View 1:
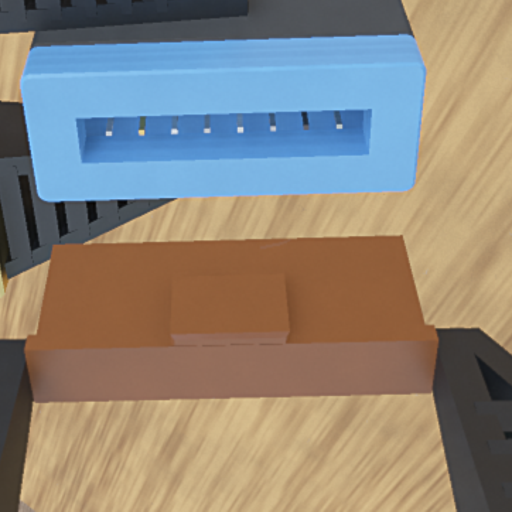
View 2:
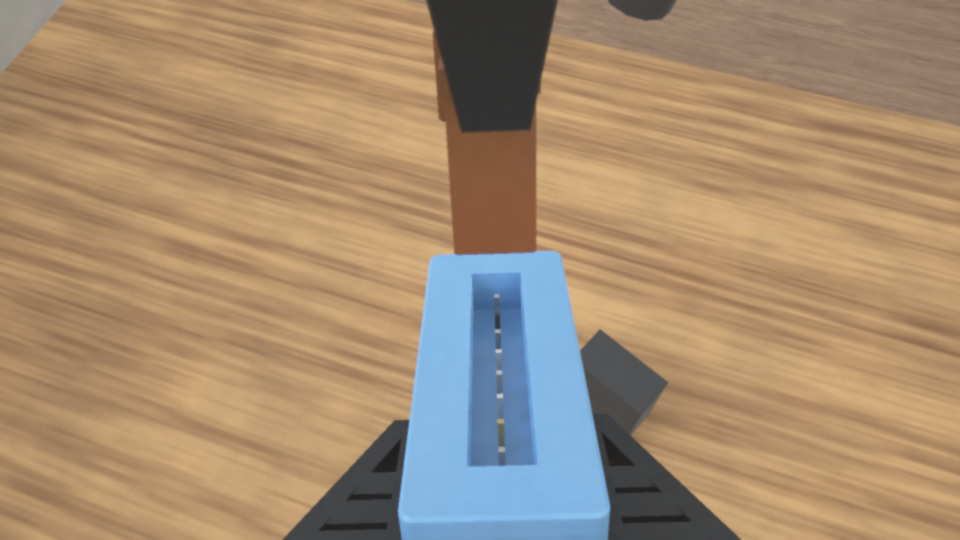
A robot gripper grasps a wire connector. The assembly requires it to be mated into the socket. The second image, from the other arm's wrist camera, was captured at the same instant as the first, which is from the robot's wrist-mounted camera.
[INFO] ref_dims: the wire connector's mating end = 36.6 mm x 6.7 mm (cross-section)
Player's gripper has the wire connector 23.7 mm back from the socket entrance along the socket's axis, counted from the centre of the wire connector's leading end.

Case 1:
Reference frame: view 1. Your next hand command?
It's lined up and straight, so slide it straight in.
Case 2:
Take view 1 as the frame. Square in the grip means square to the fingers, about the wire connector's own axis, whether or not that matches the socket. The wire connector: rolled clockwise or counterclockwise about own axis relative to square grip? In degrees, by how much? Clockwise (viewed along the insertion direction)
0°
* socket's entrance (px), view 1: x=224, y=136
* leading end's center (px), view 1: x=227, y=262
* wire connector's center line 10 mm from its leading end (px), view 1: x=229, y=329
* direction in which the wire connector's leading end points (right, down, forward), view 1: [0.00, -0.56, 0.83]
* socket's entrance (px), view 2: x=498, y=351
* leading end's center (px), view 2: x=492, y=168
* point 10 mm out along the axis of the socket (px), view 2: x=496, y=281
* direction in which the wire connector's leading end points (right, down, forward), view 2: [0.04, 0.86, 0.51]
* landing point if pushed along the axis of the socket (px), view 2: x=498, y=351
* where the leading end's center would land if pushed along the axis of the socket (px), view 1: x=224, y=136
